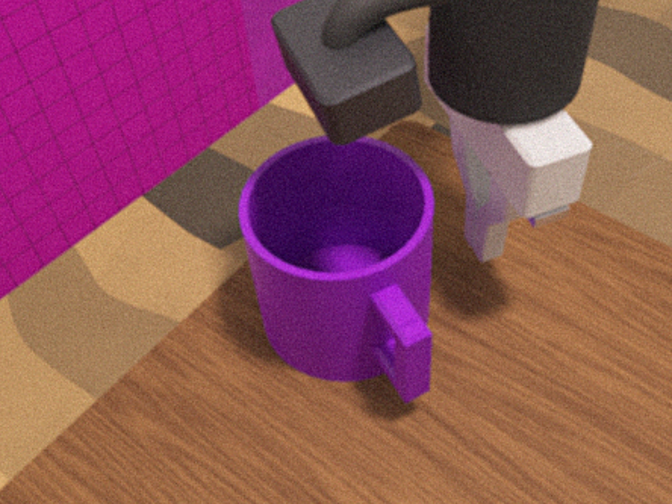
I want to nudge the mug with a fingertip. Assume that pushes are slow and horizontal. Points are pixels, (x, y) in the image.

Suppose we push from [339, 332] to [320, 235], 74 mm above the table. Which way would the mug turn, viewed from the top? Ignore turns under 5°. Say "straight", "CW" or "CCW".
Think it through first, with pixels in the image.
In the image, it goes mostly up.
The center of mass is at [348, 277]. Projected to the push's height, it's at [343, 218].
The push's line passes left of the center of mass.
Pushing up, left of the center of mass, turns it clockwise.
Answer: CW
